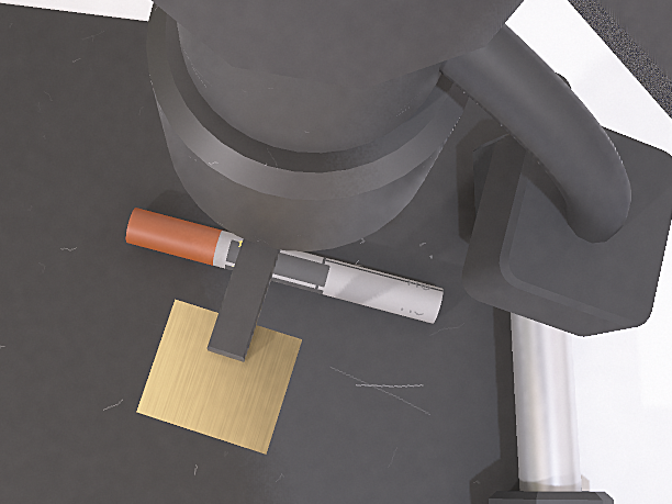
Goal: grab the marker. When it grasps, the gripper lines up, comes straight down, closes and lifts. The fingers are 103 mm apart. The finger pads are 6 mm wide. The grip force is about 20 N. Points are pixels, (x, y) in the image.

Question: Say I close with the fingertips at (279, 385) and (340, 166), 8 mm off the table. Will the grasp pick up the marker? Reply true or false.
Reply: true
